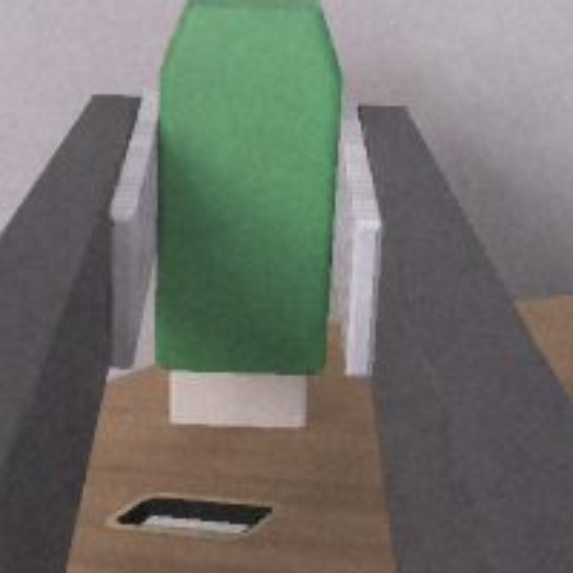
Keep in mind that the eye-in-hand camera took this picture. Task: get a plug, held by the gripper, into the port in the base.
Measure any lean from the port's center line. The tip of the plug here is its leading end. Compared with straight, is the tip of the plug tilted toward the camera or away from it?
The tip is tilted 9.7° away from the camera.
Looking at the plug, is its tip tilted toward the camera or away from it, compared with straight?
away
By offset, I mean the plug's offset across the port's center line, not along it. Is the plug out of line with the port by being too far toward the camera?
No
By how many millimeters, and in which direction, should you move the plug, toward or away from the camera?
18.7 mm toward the camera
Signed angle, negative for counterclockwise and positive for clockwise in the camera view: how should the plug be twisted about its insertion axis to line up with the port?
32.8°
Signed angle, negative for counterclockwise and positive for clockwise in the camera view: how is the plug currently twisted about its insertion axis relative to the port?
-32.8°
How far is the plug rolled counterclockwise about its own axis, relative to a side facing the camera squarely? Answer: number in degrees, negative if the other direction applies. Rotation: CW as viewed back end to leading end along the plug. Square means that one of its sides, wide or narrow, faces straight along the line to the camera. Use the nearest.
0.0
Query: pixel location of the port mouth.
(193, 515)
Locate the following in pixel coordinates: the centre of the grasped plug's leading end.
(238, 416)
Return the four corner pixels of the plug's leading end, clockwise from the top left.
(172, 402), (304, 406), (305, 430), (169, 425)
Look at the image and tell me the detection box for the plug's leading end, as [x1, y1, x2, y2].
[169, 402, 305, 430]
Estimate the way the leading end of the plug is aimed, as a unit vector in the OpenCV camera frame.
[-0.05, 0.95, 0.30]
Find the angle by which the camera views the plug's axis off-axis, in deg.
62.6
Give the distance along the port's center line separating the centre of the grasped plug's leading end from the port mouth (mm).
1.8
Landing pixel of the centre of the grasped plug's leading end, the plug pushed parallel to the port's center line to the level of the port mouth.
(241, 432)
